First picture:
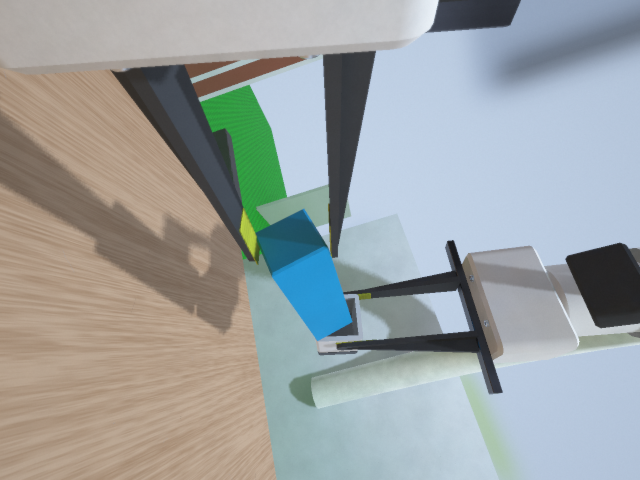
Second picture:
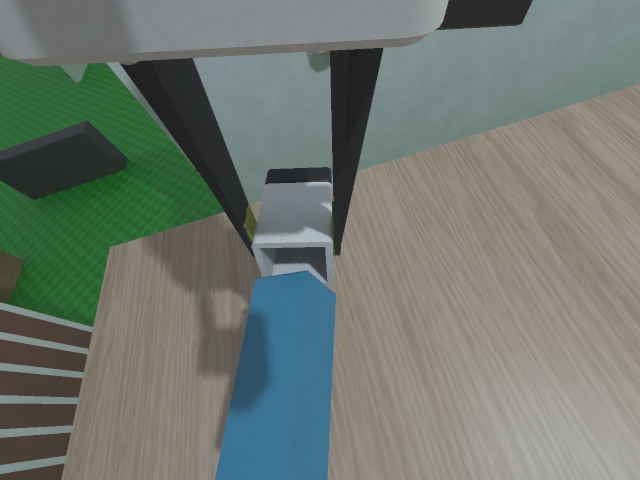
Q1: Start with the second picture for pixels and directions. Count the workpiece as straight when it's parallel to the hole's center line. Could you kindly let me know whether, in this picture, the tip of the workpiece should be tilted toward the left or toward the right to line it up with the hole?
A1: The tip should be tilted toward the left.
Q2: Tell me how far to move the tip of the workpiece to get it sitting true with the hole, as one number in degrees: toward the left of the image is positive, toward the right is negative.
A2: 2°
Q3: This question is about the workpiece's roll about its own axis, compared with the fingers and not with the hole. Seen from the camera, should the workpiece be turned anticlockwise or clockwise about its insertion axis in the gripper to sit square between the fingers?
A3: Clockwise
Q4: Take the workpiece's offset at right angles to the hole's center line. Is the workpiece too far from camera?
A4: Yes
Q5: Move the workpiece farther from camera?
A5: No
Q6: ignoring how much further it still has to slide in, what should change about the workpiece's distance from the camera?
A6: make it closer
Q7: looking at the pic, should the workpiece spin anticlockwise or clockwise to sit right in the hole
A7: clockwise
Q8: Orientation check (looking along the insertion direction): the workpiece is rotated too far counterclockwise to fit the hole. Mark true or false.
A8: True
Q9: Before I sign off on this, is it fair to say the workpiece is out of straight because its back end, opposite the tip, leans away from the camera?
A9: Yes
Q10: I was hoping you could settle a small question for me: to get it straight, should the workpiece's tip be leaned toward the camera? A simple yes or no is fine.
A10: No
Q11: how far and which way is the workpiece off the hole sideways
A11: 1.4 mm right
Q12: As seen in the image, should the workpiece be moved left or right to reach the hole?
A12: Left
